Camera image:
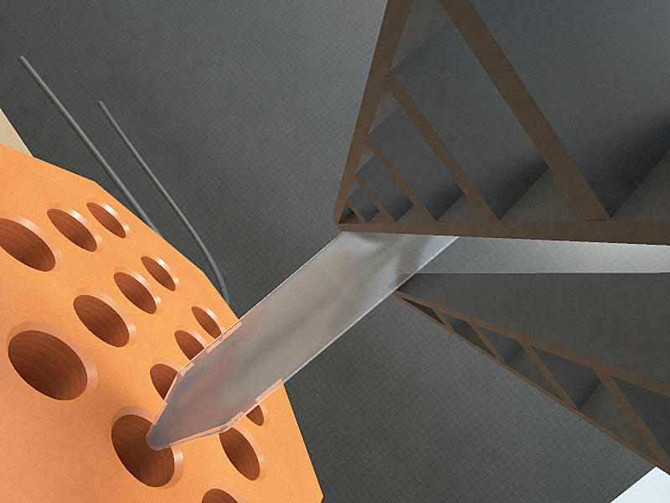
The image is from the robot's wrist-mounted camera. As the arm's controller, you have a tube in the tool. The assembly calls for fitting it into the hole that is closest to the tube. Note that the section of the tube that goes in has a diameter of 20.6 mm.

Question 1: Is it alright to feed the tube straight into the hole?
Yes. It's lined up and straight, so guide it straight in.
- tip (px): (153,441)
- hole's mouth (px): (149,445)
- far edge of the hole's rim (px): (167,430)
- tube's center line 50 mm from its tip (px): (294,323)
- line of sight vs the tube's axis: 58 degrees
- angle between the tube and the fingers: 74 degrees
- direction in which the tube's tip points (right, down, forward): [-0.76, 0.64, 0.03]
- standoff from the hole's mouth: 1.4 mm
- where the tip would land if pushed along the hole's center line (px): (149,445)
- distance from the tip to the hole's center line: 0.0 mm
